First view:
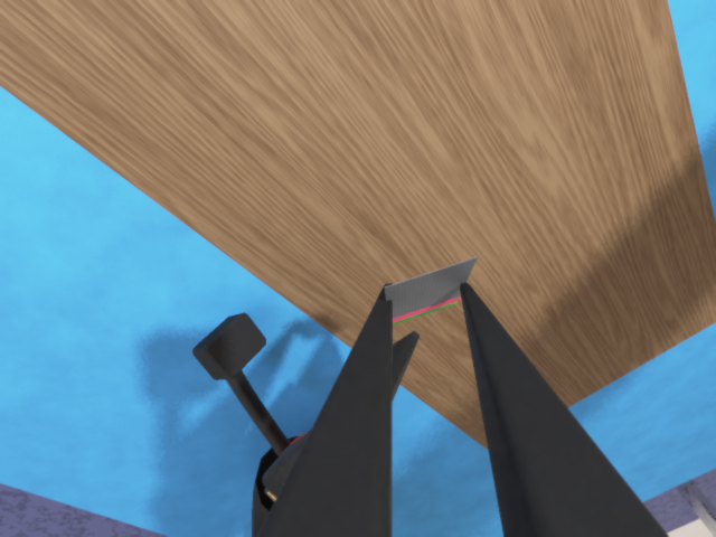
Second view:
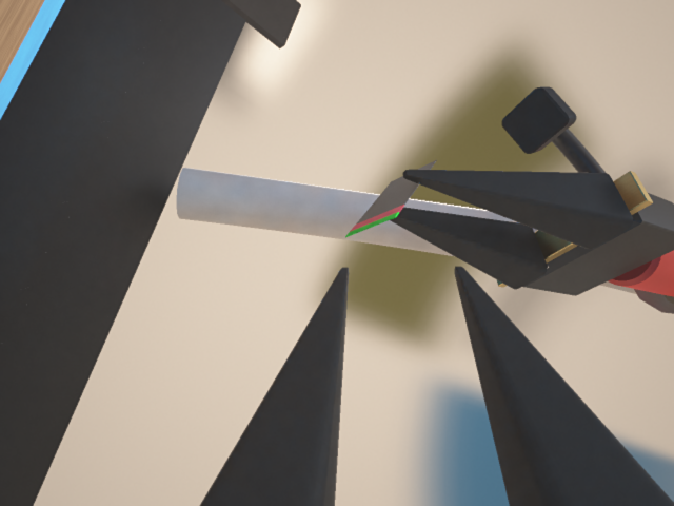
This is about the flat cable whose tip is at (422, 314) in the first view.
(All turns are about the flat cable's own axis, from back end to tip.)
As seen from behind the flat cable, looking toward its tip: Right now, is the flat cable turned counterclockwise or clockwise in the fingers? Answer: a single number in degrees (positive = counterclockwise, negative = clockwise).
+18
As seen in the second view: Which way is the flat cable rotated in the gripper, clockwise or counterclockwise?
clockwise
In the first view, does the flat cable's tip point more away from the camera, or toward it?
away
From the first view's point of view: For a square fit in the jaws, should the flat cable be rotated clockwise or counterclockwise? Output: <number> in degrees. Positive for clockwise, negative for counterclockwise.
+18
